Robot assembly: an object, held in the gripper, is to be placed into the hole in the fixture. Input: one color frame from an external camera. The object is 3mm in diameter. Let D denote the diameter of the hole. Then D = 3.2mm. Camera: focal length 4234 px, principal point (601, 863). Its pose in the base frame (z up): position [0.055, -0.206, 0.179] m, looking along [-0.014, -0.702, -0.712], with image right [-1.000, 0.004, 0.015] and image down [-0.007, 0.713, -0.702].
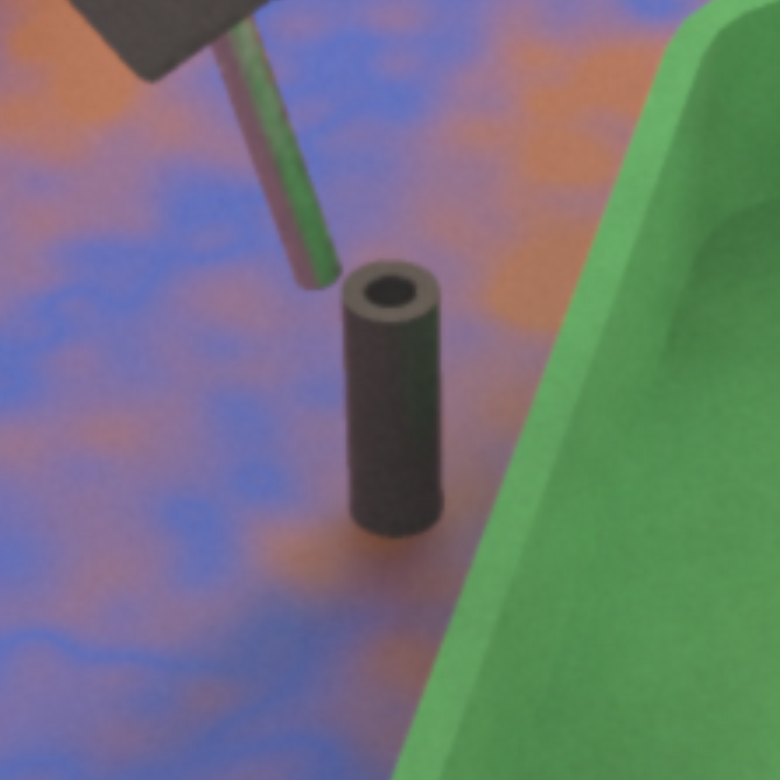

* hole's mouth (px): (390, 290)
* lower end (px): (321, 280)
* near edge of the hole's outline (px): (391, 306)
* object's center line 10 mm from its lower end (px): (271, 140)
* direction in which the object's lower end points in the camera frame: [0.26, 0.76, 0.60]

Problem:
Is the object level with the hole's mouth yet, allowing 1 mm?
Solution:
yes
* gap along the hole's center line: 0.5 mm
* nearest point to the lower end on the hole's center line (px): (390, 283)
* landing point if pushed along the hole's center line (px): (321, 286)

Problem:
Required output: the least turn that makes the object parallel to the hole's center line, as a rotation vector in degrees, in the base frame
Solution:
[-7, -16, 0]

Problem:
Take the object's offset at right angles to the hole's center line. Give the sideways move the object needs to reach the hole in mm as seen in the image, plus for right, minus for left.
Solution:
+4.2 mm

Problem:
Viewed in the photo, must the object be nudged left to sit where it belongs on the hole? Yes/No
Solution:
No

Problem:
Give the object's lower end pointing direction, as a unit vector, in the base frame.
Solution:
[-0.27, 0.12, -0.95]

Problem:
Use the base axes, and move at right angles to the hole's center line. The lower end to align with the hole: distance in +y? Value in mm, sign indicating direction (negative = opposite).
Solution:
0.3

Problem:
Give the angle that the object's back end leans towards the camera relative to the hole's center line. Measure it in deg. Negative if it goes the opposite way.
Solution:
-8
